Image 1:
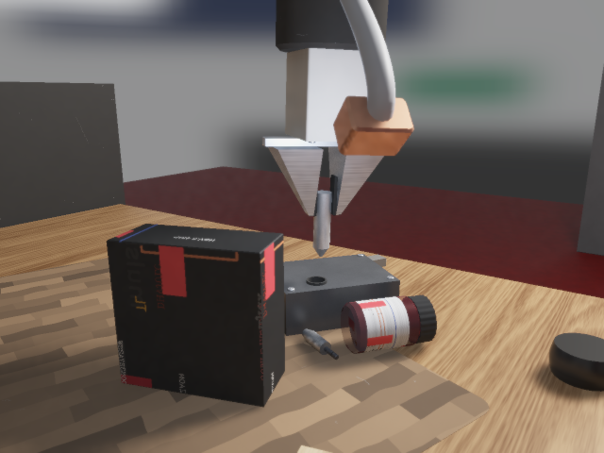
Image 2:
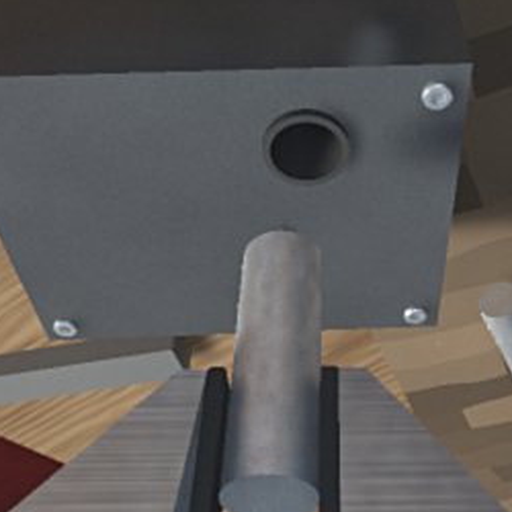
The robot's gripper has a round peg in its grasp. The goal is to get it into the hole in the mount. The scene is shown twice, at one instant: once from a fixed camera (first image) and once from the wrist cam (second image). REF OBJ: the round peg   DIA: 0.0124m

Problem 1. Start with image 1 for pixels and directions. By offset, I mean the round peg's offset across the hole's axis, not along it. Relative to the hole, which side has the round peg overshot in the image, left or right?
Right
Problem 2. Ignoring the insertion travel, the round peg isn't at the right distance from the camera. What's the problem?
It's too far from the camera.
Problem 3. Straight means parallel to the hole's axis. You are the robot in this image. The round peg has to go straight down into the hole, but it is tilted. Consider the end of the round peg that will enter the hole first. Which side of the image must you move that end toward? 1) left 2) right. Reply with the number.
2
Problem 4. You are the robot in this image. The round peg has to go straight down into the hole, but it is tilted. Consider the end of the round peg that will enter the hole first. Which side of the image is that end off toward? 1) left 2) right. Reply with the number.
1
